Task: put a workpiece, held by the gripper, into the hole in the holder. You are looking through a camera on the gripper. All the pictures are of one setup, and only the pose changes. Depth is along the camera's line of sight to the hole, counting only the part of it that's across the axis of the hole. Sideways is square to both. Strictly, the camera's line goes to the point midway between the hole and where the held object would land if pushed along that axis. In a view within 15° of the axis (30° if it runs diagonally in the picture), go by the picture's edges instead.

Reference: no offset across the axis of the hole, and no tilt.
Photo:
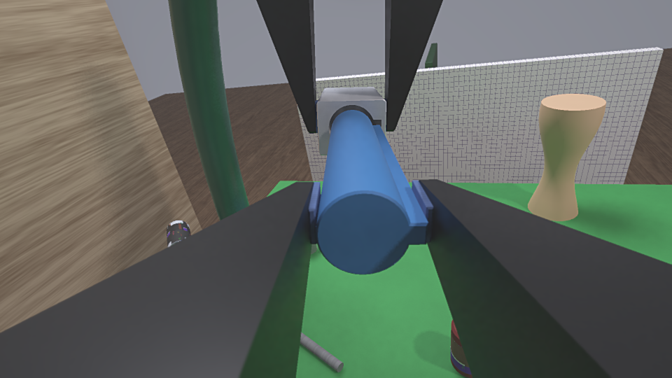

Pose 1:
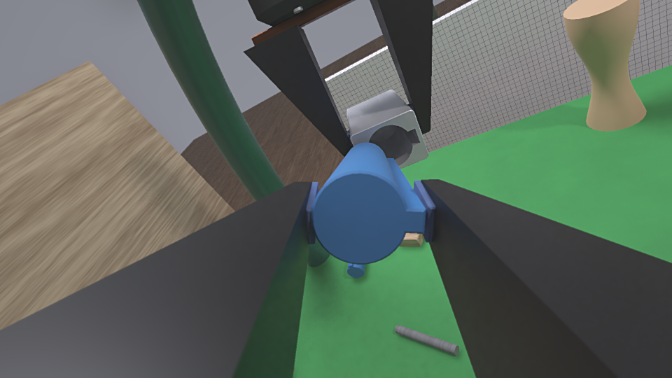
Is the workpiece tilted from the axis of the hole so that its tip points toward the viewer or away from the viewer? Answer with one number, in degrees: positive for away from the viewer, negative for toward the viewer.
15.4
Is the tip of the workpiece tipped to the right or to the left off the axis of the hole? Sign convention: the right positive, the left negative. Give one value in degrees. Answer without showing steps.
0.6
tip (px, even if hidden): [366, 162]
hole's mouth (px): [390, 147]
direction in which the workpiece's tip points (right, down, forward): [0.10, -0.19, 0.98]
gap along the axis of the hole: 10.1 mm

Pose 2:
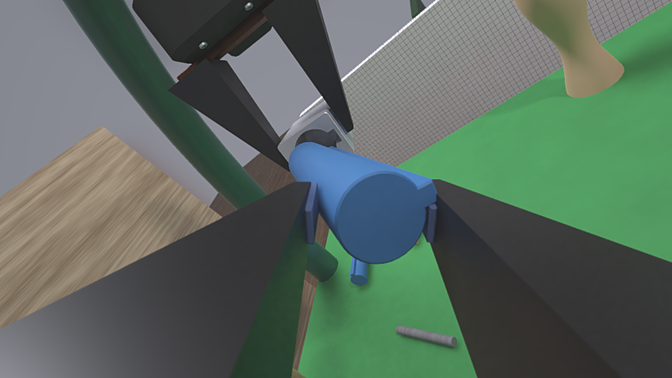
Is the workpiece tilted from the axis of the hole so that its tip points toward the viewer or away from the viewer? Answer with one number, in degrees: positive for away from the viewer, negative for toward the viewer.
14.3
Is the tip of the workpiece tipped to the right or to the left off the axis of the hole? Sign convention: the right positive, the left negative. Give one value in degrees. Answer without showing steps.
-10.3
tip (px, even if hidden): [309, 162]
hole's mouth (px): [315, 149]
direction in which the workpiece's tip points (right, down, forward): [-0.22, -0.19, 0.96]
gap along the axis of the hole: 24.4 mm

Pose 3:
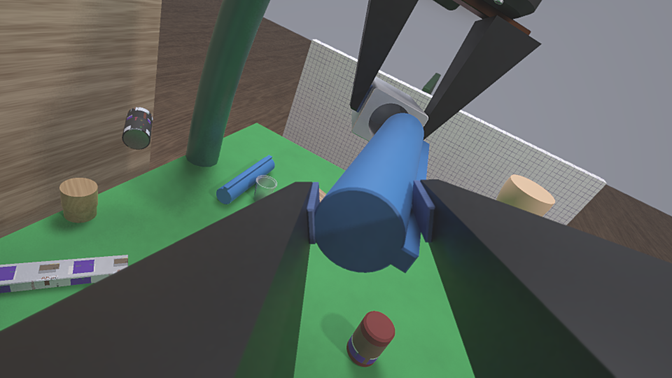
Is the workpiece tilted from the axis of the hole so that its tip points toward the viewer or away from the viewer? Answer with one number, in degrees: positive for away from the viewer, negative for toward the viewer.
9.0
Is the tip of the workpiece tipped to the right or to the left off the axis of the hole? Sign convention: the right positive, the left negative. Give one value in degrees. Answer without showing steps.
9.9
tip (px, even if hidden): [402, 134]
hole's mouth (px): [389, 124]
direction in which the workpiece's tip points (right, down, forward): [0.27, -0.35, 0.90]
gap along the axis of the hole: 29.6 mm

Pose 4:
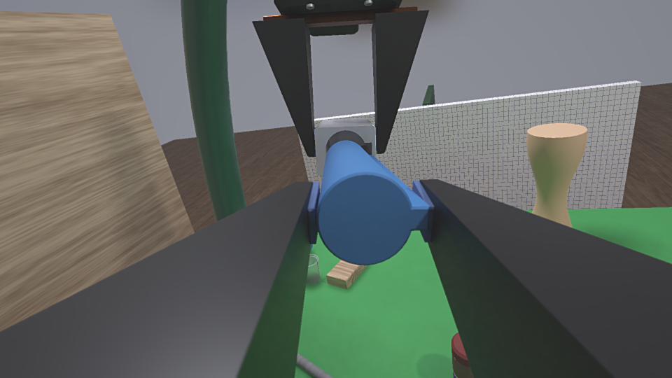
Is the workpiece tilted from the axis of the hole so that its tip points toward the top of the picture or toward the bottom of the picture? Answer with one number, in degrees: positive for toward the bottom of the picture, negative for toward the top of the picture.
3.5
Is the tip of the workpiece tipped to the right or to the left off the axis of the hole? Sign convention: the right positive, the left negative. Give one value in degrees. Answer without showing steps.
-2.1
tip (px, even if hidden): [345, 160]
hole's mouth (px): [345, 150]
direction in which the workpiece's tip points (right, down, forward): [-0.01, -0.20, 0.98]
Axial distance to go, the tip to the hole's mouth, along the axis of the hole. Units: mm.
Hard to tell when looking along the axis: about 8 to 31 mm. A side view would settle it.

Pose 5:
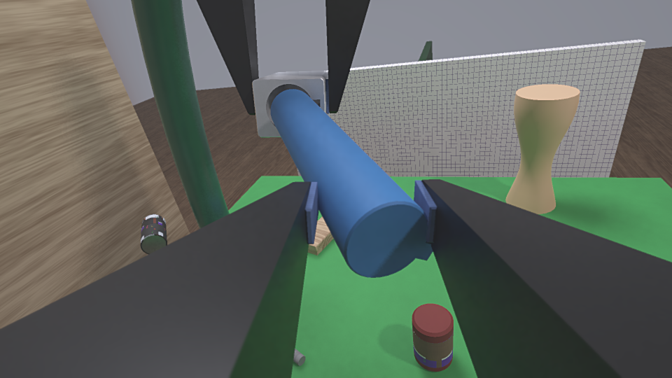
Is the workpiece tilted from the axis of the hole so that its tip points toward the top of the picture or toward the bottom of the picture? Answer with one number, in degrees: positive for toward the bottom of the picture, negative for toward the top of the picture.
-7.1
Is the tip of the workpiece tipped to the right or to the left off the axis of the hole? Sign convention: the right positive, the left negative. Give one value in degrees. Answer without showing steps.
-19.1
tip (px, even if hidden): [292, 111]
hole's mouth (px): [289, 108]
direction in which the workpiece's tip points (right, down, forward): [-0.31, -0.47, 0.83]
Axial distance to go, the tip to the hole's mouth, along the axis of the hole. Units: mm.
Hard to tell when looking along the axis: about 0 to 12 mm. A side view would settle it.

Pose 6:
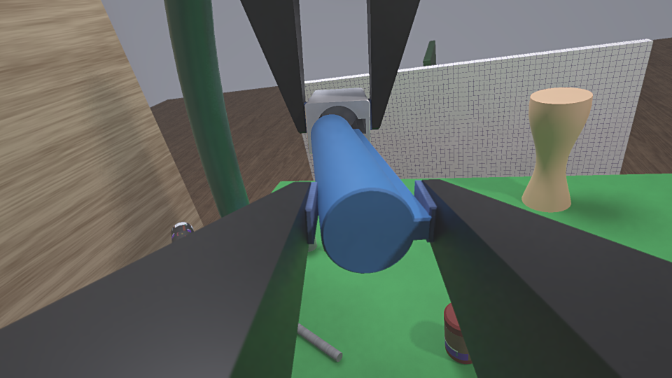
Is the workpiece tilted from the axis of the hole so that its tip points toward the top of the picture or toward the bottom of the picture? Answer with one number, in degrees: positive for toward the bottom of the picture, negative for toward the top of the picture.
1.4
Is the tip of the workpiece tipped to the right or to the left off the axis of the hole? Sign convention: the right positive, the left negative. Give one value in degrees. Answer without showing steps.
-6.3
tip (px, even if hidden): [331, 135]
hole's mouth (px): [338, 127]
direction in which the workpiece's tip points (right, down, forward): [-0.09, -0.35, 0.93]
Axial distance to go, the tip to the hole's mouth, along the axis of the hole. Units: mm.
Hard to tell when looking along the axis: about 2 to 24 mm. A side view would settle it.

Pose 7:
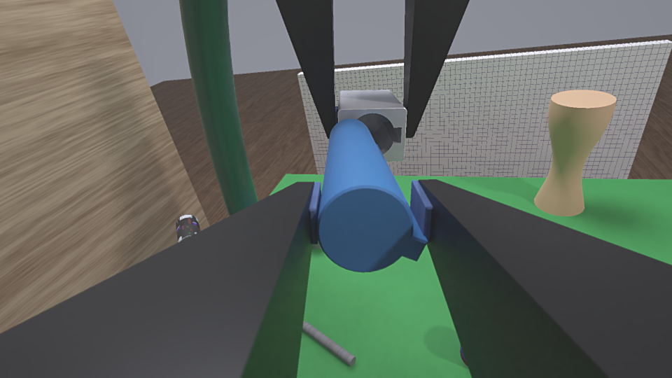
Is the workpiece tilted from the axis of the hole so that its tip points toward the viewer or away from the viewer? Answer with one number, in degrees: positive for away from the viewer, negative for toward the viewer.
4.8
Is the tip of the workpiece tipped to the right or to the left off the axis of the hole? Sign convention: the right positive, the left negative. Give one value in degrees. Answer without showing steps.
-1.6
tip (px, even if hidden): [350, 139]
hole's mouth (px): [372, 136]
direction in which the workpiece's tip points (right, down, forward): [0.01, -0.33, 0.95]
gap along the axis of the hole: 7.8 mm
